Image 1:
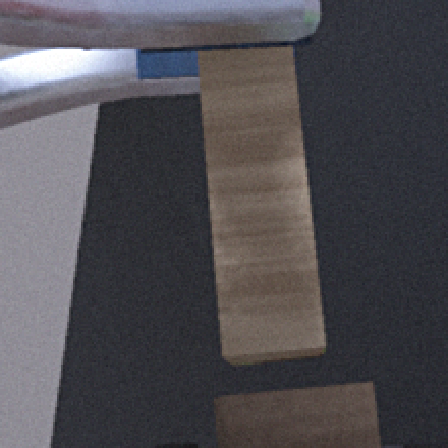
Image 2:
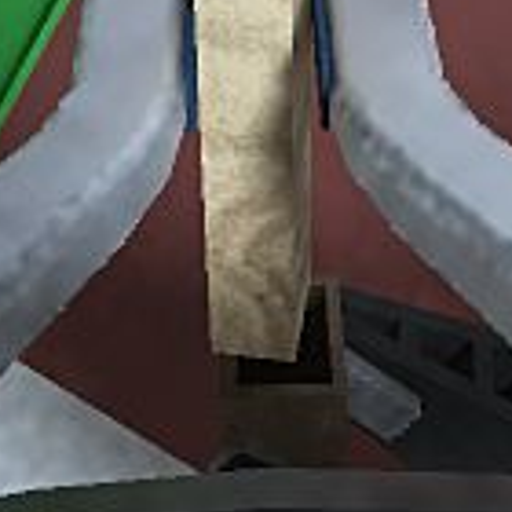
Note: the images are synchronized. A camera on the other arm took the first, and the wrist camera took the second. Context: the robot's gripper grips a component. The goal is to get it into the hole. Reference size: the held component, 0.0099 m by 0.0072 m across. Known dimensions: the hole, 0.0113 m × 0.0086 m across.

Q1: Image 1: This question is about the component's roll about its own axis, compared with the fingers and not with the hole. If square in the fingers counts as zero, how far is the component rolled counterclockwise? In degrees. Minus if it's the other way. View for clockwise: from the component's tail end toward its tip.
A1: -11
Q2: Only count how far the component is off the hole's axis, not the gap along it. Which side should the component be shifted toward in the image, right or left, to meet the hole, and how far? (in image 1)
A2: Right, 1.0 mm
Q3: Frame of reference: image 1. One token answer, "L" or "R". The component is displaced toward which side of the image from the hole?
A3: L
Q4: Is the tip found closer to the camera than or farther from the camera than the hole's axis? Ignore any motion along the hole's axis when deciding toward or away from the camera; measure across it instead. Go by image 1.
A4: farther
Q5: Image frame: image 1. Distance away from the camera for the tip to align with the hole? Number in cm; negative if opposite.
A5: -0.15
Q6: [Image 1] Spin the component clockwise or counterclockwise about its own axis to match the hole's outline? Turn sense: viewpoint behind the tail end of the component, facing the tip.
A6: counterclockwise
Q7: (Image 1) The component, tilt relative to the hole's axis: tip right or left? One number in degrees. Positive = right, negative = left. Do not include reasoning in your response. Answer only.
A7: 0
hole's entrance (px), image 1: (290, 390)
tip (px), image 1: (276, 360)
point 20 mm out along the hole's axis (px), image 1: (269, 185)
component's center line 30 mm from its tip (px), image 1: (248, 69)
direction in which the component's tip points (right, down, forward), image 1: [0.09, 0.95, -0.30]
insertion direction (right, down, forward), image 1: [0.09, 0.95, -0.30]
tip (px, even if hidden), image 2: (263, 318)
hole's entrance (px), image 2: (281, 333)
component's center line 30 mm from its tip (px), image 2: (256, 45)
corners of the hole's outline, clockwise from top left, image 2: (234, 288), (325, 285), (333, 383), (234, 386)
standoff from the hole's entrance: 0.29 cm
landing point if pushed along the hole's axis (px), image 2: (263, 341)
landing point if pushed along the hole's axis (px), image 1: (279, 391)
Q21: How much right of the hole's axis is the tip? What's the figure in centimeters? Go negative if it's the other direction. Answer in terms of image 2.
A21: -0.16
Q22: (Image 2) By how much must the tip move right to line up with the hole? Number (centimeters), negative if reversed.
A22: 0.16
